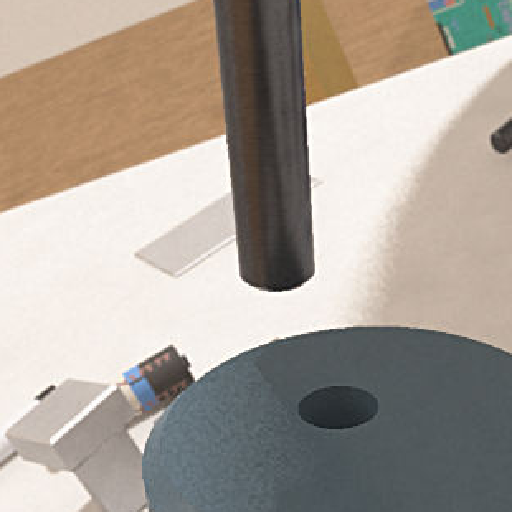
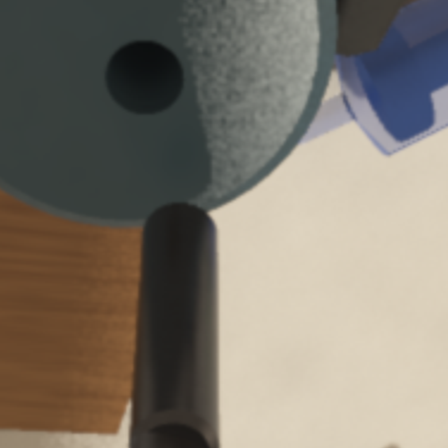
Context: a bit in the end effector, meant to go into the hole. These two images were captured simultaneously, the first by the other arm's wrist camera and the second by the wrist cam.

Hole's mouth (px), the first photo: (338,407)
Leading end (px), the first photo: (278,278)
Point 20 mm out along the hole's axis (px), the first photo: (330,243)
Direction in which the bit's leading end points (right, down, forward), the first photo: [0.00, 0.84, 0.55]
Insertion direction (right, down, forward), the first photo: [0.00, 0.84, 0.55]
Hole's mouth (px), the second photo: (144,77)
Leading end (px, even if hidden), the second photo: (180,233)
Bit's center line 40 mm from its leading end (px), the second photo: (174,431)
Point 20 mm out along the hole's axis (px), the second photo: (138,156)
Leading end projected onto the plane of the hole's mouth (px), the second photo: (181,195)
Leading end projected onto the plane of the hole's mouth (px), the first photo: (283,347)
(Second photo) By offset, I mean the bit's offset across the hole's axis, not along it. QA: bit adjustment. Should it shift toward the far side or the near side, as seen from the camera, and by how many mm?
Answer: Near side, 15 mm
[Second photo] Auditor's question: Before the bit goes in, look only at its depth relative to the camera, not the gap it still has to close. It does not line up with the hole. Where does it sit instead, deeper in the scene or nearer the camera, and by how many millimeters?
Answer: Deeper in the scene, 15 mm
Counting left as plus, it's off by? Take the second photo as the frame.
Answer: -5 mm
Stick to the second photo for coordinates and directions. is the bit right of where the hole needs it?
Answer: yes
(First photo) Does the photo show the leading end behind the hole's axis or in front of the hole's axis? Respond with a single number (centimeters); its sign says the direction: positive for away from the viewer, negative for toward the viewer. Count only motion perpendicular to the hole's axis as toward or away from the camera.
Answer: 1.4
